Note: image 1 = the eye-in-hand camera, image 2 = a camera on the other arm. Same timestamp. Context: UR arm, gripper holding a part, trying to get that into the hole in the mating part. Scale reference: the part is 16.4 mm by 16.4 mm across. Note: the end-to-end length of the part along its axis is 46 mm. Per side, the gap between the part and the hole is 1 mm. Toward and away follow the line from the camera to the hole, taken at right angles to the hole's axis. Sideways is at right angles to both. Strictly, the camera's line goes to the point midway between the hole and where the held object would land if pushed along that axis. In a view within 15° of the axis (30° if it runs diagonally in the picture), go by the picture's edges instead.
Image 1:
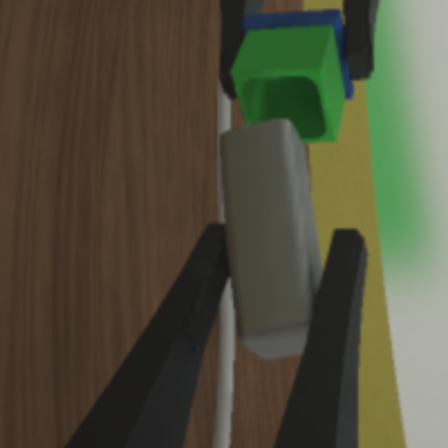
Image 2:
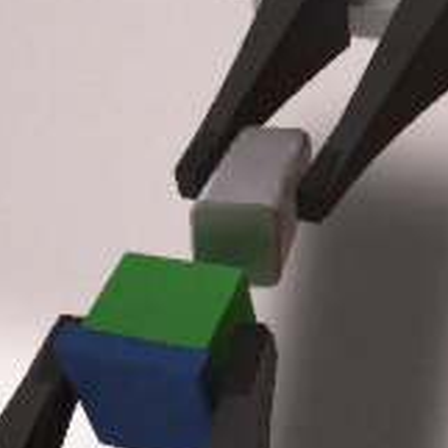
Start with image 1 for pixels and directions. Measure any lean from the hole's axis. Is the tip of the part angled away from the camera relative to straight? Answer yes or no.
no
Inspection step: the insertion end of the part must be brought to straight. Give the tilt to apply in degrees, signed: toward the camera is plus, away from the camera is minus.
-12°
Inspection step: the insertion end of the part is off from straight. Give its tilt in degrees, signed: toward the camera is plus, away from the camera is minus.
12°
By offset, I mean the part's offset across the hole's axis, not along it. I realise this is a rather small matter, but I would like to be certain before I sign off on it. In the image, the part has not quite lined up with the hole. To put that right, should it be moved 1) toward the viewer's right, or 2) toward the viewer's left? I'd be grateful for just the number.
1
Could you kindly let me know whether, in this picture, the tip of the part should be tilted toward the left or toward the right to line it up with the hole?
The tip should be tilted toward the right.
